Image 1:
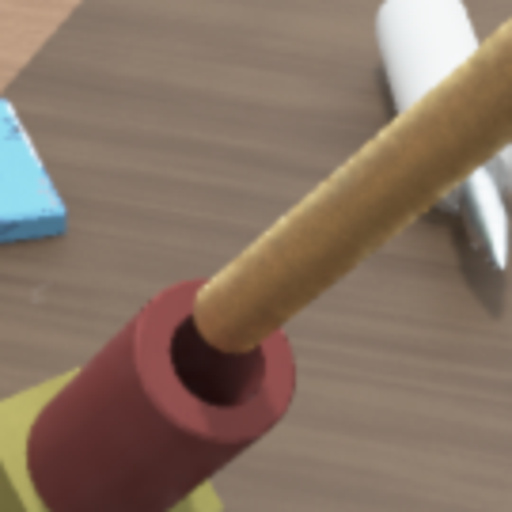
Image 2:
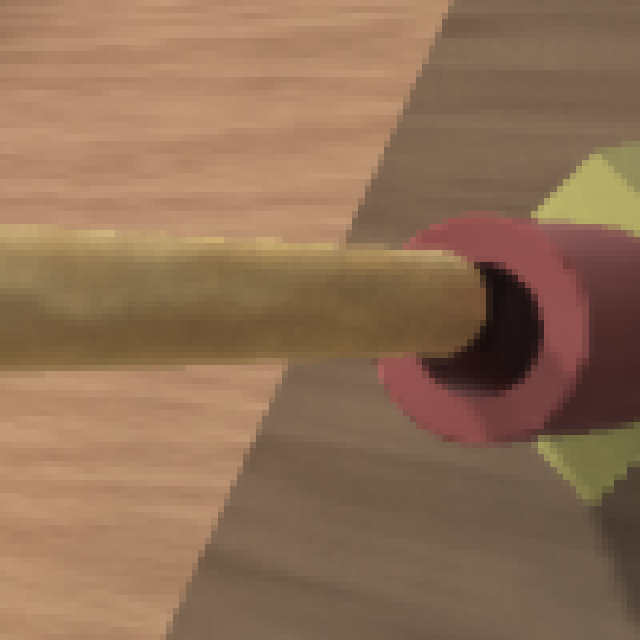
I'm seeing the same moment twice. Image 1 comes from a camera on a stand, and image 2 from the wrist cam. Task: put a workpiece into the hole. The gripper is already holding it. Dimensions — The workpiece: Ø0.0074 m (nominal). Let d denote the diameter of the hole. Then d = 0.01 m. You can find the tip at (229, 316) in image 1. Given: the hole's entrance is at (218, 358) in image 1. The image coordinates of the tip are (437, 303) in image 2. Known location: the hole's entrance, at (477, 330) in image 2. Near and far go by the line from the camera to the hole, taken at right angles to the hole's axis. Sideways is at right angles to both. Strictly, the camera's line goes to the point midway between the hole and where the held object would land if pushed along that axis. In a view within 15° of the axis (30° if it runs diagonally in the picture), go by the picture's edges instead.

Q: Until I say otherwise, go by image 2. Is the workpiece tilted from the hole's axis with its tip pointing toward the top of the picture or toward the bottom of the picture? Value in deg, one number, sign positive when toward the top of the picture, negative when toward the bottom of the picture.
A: 0
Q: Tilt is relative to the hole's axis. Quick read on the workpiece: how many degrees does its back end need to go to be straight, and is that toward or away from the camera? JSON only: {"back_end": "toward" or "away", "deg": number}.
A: {"back_end": "away", "deg": 2}
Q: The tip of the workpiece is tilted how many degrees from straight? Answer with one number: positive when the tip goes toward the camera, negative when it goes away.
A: -2°
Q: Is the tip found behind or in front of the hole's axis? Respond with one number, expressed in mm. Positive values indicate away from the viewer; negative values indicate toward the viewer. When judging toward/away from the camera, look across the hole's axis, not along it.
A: +1.4
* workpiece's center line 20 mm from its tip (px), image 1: (332, 230)
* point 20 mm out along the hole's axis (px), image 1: (312, 274)
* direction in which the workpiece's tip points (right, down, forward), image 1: [-0.52, 0.40, 0.75]
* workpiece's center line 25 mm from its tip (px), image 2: (318, 302)
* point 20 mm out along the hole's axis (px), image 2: (380, 331)
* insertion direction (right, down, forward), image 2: [0.25, 0.02, 0.97]
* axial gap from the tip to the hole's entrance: 4.7 mm
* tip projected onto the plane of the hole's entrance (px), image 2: (459, 303)
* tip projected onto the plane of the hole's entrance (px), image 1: (208, 335)
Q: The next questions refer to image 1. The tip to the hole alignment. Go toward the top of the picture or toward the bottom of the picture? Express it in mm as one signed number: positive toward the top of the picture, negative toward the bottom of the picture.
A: -2.2
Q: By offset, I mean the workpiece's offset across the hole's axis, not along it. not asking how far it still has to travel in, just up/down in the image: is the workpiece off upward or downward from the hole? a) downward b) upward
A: b
